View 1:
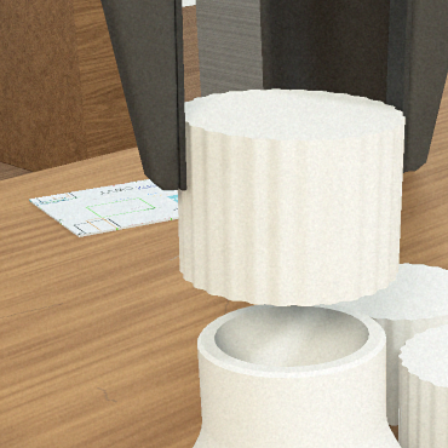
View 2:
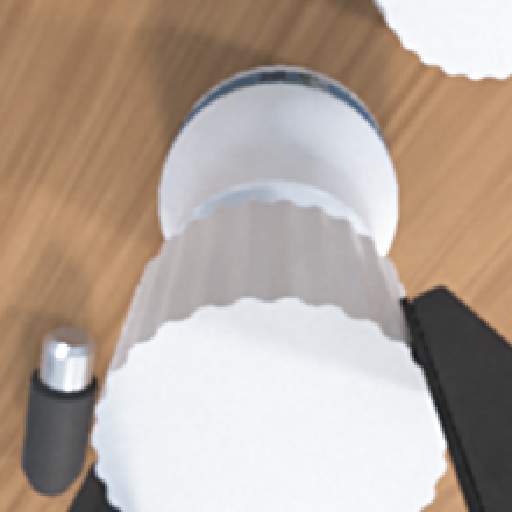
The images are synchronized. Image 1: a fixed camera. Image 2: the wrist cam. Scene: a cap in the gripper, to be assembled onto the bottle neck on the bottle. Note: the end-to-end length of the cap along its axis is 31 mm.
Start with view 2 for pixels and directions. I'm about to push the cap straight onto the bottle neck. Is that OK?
Yes. It's lined up and straight, so slide it straight on.
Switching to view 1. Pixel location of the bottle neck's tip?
(292, 334)
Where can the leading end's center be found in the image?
(290, 267)
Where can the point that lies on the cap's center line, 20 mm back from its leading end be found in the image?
(290, 168)
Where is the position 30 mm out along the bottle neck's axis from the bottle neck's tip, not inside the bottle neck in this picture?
(287, 191)
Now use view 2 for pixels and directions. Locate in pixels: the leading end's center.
(270, 329)
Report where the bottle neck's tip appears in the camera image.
(272, 286)
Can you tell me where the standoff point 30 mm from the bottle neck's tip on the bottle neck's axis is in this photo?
(266, 386)
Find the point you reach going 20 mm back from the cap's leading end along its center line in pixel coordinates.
(270, 403)
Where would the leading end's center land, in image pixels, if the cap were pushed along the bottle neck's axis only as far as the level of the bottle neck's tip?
(272, 286)
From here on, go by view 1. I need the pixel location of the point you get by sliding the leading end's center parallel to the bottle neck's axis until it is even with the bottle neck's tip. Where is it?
(292, 334)
